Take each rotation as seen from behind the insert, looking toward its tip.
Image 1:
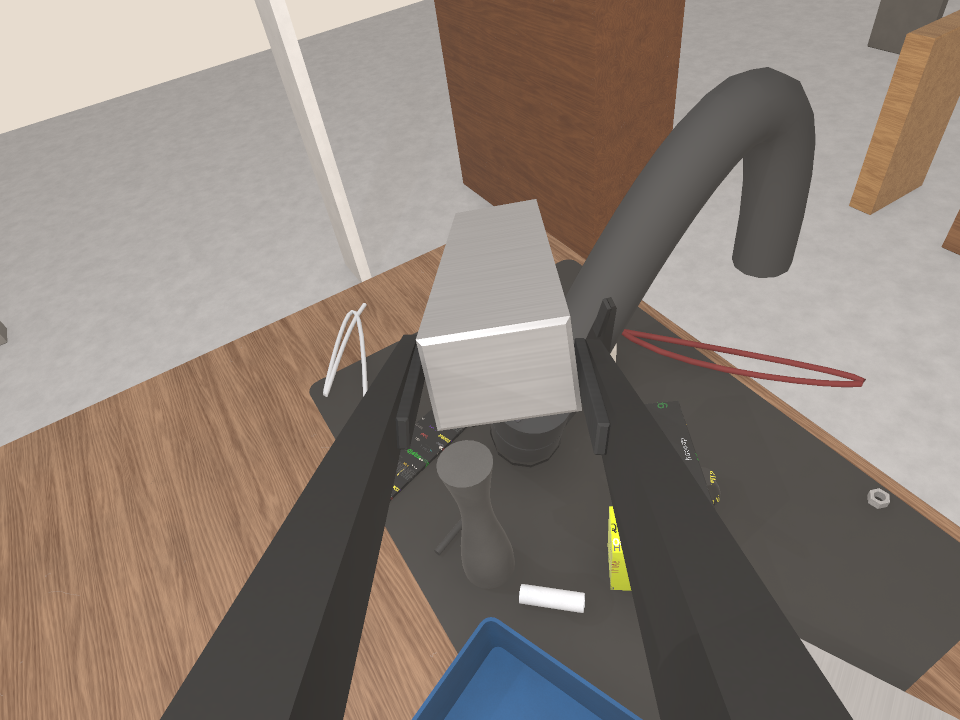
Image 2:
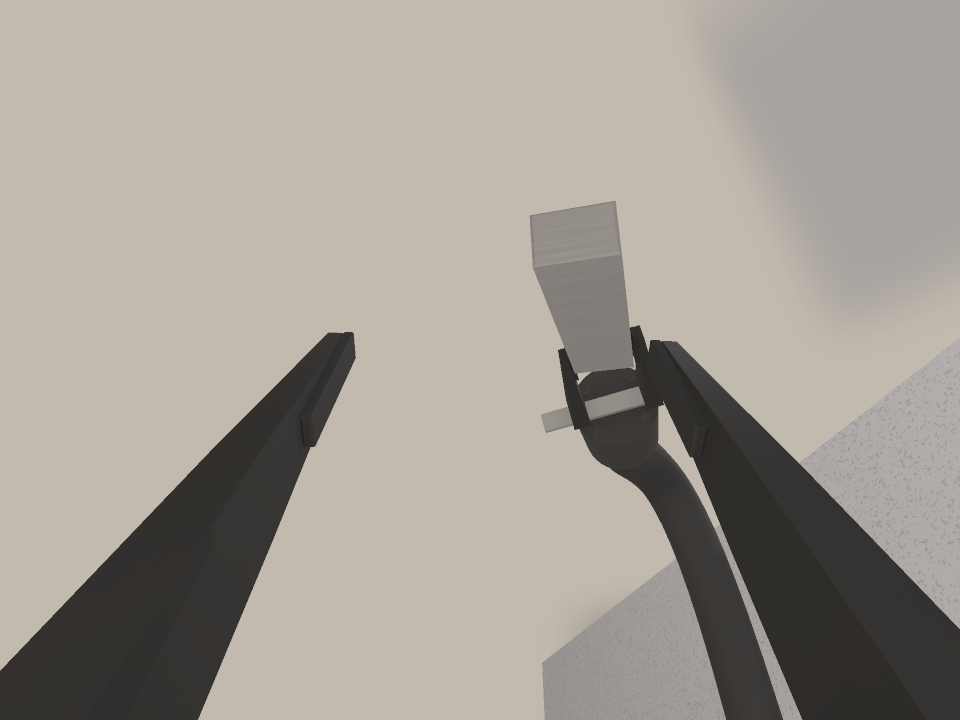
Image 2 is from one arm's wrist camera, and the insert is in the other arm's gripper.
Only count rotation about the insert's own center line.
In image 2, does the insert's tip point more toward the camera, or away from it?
Toward

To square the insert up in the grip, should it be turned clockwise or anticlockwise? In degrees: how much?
11° clockwise

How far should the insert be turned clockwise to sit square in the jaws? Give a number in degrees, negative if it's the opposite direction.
11
